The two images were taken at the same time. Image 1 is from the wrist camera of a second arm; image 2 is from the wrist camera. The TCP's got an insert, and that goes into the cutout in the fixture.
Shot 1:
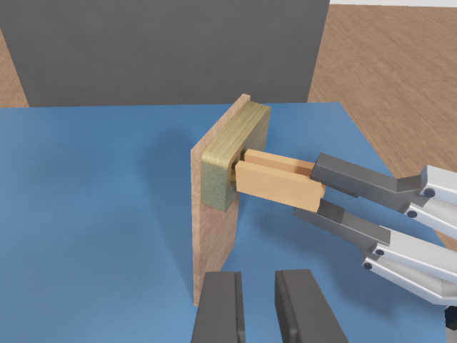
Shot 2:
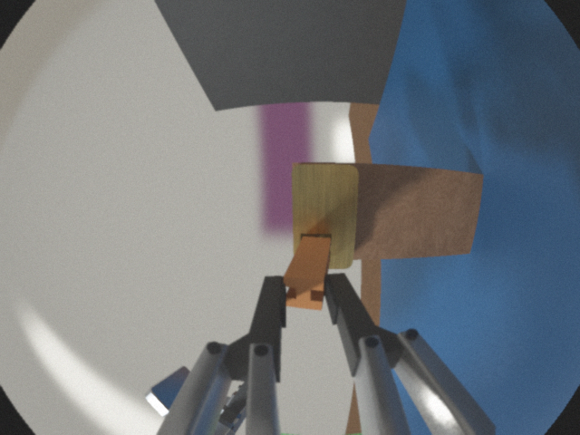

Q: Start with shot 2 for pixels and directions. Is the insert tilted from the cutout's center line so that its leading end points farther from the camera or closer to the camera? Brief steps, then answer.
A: Leading end at (316, 249)
30 mm back along its center line: (309, 273)
If it were straight, that would be at (316, 272)
The difference has a component of 1.3 px farther from the camera
At about 1.52 px/mm, that's 1.3 / 1.52 = 0.9 mm
Its tail end leans asin(0.9 / 30) = 2° that way, so its leading end points closer to the camera
Answer: closer
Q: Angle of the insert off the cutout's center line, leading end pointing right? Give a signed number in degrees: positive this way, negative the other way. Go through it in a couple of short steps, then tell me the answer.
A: Leading end at (316, 249)
30 mm back along its center line: (309, 273)
If it were straight, that would be at (316, 272)
The difference has a component of 7.3 px left
At about 1.79 px/mm, that's 7.3 / 1.79 = 4.1 mm
Its tail end leans asin(4.1 / 30) = 8° that way, so its leading end points right
Answer: 8
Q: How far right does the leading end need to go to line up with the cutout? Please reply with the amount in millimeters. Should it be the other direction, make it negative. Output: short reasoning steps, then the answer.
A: Leading end at (316, 249), cutout at (315, 248)
Gap along the axis ≈ 3.2 mm
Pushed straight in, it lands at (316, 248)
Its miss has a component of 0.8 px right
Scale that way ≈ 1.43 px/mm
Offset = 0.8 / 1.43 = 0.6 mm
Answer: -0.6
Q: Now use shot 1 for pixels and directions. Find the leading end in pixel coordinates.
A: (242, 169)
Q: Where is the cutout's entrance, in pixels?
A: (237, 167)
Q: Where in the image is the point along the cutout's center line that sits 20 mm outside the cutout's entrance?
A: (268, 177)
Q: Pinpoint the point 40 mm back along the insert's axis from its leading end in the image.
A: (306, 185)
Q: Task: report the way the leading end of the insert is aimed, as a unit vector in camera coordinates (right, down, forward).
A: [-0.90, -0.22, 0.38]
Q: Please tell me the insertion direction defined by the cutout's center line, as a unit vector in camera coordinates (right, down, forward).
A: [-0.91, -0.31, 0.27]
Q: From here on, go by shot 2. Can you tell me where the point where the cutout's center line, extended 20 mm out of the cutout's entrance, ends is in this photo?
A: (315, 261)
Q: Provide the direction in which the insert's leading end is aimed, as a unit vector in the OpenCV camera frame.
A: [0.24, -0.30, 0.92]
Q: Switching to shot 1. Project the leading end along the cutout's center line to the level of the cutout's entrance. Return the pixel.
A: (237, 168)
